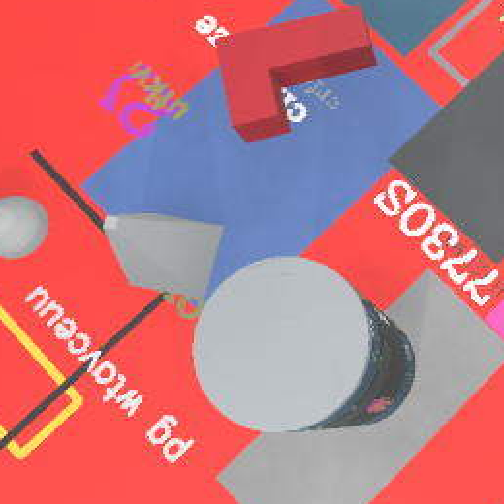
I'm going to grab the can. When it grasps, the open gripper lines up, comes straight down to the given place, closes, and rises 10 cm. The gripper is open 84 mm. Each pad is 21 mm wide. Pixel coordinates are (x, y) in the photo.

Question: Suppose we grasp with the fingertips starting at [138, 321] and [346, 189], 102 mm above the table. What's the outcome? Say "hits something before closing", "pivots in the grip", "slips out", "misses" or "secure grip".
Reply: misses
